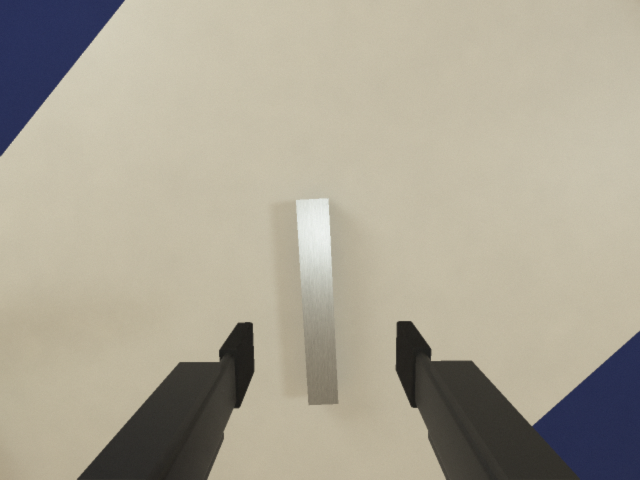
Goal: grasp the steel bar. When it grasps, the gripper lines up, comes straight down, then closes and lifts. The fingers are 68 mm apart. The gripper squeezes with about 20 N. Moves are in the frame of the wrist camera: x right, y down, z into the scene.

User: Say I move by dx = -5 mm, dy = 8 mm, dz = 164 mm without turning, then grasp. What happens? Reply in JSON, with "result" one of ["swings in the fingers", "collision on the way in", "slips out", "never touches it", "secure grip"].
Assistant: {"result": "secure grip"}

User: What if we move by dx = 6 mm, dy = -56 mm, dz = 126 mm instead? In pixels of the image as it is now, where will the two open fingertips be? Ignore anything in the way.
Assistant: (290, 235) and (369, 234)

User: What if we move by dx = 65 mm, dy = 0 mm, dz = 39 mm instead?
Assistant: (375, 326) and (489, 325)

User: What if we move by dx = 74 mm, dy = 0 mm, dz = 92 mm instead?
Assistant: (375, 307) and (465, 307)

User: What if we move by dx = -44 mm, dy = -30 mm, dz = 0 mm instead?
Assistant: (162, 284) and (303, 283)
